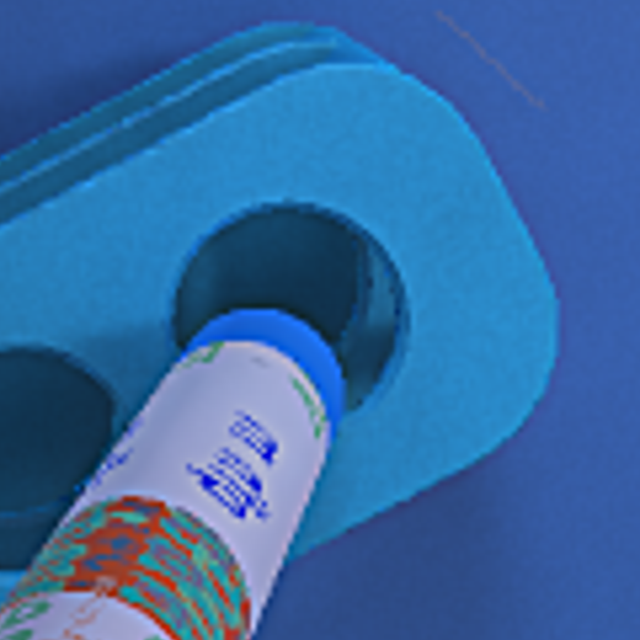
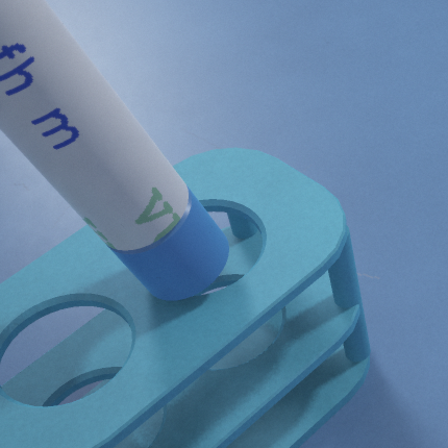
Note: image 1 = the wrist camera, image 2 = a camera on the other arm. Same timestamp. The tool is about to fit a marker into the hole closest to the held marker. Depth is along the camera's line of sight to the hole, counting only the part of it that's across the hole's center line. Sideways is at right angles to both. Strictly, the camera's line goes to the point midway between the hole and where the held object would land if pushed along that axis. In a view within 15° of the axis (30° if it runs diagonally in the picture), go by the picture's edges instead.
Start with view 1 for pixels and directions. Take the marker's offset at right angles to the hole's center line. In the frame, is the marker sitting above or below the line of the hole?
Below
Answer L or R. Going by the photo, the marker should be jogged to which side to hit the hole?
R
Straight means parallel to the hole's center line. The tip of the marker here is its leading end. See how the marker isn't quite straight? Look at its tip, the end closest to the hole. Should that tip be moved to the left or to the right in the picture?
Left
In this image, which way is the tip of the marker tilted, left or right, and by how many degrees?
Right, 15 degrees
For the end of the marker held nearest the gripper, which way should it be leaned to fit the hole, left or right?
right
